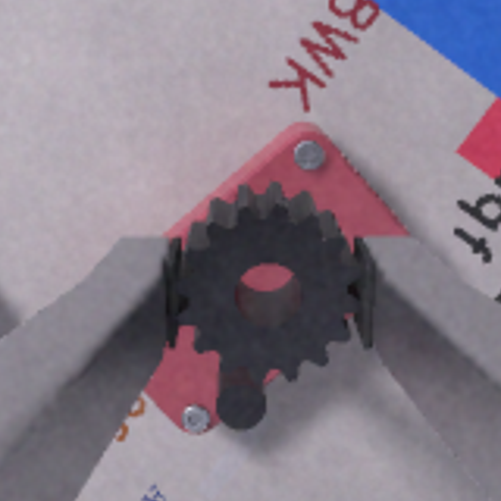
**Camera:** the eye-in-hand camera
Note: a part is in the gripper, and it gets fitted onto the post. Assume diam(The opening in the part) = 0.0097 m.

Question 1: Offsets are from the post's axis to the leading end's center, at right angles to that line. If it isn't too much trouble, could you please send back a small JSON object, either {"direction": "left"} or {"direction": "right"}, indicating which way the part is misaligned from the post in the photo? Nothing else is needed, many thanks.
{"direction": "right"}

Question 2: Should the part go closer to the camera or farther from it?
Farther

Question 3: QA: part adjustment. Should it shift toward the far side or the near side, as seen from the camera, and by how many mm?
Far side, 26 mm
